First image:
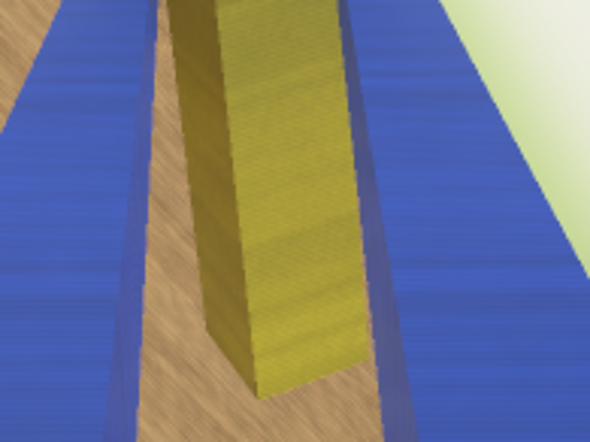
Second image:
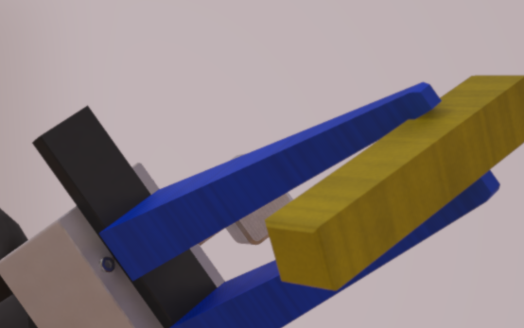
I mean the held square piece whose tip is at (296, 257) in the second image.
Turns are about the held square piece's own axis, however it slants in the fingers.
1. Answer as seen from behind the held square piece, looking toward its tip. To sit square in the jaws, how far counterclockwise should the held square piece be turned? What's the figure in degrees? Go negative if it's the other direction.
-25
